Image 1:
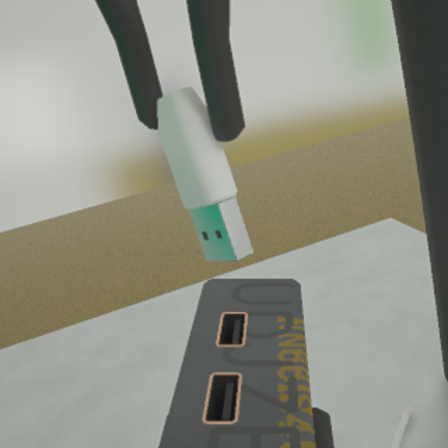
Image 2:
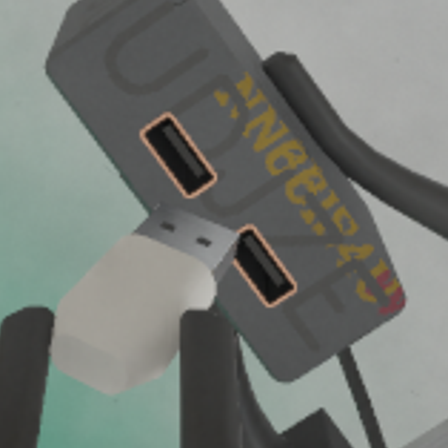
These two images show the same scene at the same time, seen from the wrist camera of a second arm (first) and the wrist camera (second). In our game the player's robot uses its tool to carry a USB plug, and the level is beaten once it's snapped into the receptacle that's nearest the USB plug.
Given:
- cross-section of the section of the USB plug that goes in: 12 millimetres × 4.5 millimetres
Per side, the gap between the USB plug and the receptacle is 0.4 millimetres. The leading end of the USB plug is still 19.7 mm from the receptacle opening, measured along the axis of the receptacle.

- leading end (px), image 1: (229, 257)
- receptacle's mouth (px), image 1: (232, 328)
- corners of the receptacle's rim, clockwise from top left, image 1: (223, 313), (245, 313), (242, 345), (218, 345)
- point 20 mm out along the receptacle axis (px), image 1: (229, 248)
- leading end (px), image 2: (197, 230)
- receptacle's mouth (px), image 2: (178, 156)
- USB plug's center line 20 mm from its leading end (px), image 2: (139, 300)
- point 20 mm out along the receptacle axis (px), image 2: (179, 211)
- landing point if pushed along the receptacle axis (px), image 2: (194, 174)
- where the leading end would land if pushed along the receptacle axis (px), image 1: (232, 338)
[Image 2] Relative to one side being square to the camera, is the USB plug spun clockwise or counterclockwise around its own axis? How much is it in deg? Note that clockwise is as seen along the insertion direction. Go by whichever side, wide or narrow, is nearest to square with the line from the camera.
counterclockwise, 23 deg
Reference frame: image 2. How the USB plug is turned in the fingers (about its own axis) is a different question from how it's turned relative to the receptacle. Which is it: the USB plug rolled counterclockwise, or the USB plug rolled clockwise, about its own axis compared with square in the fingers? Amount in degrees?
clockwise, 12 deg
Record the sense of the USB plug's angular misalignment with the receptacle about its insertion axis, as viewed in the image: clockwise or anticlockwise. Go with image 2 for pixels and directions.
anticlockwise
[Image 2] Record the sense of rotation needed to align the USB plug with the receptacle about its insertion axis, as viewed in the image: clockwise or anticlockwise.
clockwise
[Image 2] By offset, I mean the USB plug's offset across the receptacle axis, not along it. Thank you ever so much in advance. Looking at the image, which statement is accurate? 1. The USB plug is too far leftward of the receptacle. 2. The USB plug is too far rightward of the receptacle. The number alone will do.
2
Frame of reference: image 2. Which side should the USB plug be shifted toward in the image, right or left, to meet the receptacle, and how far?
Left, 2 mm
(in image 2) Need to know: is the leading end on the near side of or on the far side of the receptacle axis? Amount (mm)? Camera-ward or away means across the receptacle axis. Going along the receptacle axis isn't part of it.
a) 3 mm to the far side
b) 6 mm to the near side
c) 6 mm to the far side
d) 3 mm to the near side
a
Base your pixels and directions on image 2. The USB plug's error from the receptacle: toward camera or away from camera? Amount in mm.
Away from camera, 3 mm.
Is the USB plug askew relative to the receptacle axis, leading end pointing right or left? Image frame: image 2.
right
